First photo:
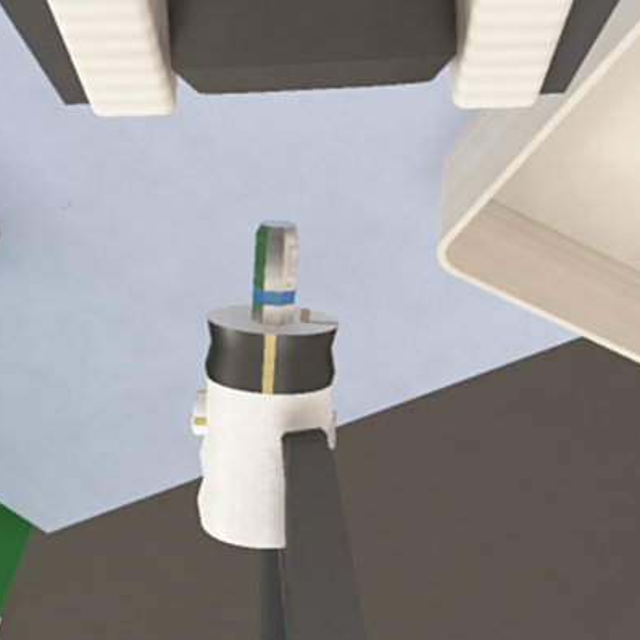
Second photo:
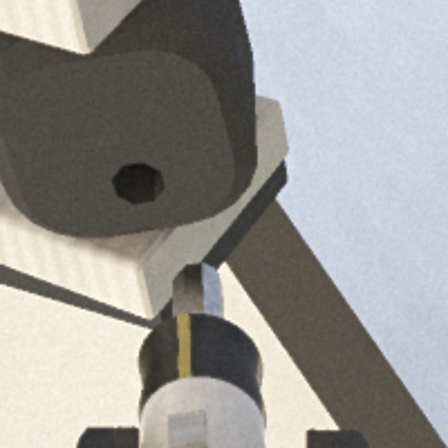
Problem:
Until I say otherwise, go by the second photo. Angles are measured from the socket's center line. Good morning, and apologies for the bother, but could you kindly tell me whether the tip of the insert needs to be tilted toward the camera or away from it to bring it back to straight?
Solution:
Away
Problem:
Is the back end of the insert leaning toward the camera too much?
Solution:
No
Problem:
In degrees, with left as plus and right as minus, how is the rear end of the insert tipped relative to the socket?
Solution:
-2°
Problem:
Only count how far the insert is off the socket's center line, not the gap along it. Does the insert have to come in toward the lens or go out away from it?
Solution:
out
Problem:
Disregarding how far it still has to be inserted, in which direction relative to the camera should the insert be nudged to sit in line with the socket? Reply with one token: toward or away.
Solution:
away
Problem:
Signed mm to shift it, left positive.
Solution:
5.5 mm
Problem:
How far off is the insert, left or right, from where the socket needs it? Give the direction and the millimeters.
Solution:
5.5 mm right
